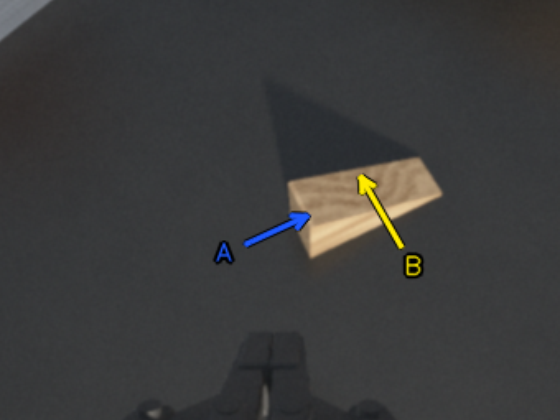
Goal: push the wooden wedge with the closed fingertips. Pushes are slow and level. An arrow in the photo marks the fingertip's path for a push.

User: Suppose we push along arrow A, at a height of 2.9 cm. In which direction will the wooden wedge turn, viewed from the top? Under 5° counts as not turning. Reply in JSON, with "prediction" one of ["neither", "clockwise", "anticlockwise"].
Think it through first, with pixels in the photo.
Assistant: The push goes from (246, 243) to (306, 216).
In the photo, it goes mostly right.
The center of mass is at (349, 204). Projected to the push's height, it's at (351, 195).
The push's line passes through the center of mass.
Pushing right, through the center of mass, slides it with almost no turn.
Answer: {"prediction": "neither"}
